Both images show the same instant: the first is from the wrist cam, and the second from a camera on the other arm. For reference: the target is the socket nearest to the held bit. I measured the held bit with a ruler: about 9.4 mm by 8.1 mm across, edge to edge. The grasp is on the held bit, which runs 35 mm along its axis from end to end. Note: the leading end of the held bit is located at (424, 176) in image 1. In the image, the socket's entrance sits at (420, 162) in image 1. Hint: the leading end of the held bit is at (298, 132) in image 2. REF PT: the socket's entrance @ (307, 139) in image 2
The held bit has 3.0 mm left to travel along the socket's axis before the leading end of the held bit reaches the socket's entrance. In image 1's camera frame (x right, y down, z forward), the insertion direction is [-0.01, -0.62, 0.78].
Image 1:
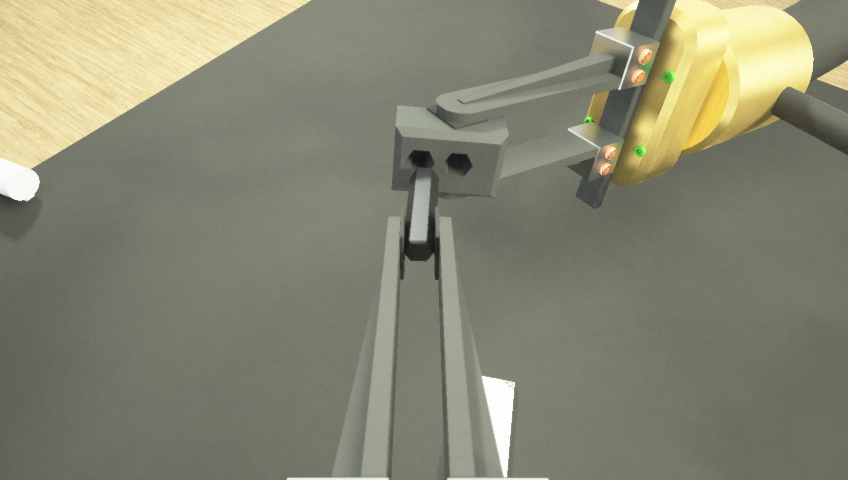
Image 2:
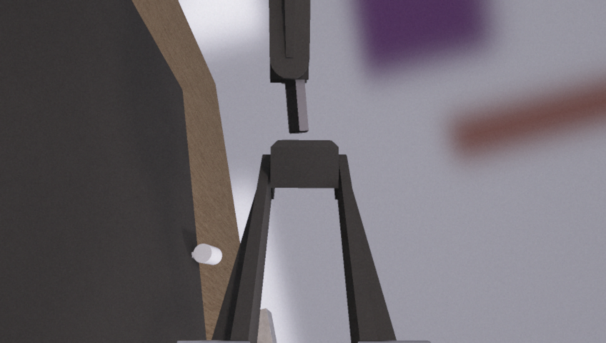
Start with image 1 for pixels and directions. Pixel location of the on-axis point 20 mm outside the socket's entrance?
(419, 196)
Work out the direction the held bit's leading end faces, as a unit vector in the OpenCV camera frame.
[0.05, -0.68, 0.73]
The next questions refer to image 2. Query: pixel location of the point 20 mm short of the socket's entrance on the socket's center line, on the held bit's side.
(307, 93)
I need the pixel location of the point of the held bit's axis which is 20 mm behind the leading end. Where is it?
(294, 85)
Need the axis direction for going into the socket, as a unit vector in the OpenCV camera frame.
[0.00, 1.00, 0.07]
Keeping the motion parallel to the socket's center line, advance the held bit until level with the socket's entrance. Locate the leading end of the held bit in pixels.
(298, 139)
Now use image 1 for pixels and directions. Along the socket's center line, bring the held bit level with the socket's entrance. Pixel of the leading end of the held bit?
(424, 172)
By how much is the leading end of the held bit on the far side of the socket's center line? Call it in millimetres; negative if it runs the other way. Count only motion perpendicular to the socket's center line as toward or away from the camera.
3.7
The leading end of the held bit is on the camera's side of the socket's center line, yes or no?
no
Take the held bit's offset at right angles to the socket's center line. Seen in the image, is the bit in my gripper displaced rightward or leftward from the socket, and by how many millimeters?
Rightward, 1.5 mm
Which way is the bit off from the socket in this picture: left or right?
right
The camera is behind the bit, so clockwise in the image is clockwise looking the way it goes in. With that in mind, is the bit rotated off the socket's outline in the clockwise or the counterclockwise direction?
It's rotated off in the counterclockwise direction.
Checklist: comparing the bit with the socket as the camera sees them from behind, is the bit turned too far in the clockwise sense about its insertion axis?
No
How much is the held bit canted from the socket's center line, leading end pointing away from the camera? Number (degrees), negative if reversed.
-5
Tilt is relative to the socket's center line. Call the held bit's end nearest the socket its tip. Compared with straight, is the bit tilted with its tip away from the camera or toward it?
It's tilted with its tip toward the camera.
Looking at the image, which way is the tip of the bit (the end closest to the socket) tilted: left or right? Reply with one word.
right
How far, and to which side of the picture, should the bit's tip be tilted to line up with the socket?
3° to the left
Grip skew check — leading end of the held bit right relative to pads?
yes
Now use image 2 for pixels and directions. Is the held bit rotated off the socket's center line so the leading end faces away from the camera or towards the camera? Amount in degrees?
towards, 3 degrees
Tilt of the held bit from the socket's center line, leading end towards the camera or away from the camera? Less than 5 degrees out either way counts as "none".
none
